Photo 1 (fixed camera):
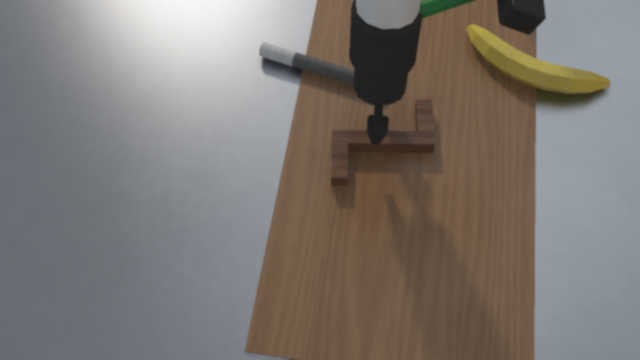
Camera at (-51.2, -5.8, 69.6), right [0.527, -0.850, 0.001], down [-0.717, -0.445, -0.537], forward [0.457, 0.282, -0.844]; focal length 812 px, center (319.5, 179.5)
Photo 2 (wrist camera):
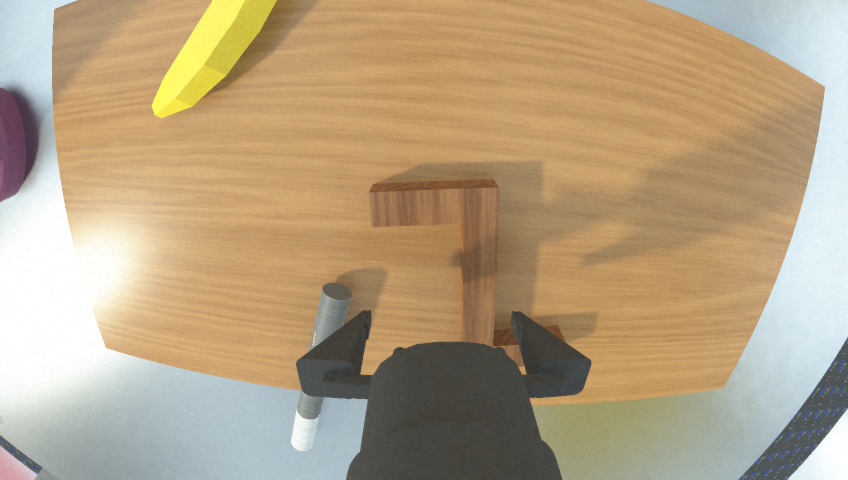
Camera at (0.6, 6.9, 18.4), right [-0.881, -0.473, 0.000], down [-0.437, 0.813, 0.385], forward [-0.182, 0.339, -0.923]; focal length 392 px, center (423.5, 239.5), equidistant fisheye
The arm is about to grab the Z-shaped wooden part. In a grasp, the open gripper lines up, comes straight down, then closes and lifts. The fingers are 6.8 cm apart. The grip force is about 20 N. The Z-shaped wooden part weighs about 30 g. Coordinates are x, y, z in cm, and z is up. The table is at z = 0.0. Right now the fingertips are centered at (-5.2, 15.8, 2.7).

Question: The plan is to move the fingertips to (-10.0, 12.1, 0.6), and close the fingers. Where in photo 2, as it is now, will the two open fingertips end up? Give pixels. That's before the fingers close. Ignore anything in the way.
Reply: (490, 277) and (607, 276)

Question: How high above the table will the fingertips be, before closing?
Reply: 0.6 cm

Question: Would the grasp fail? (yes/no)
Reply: yes
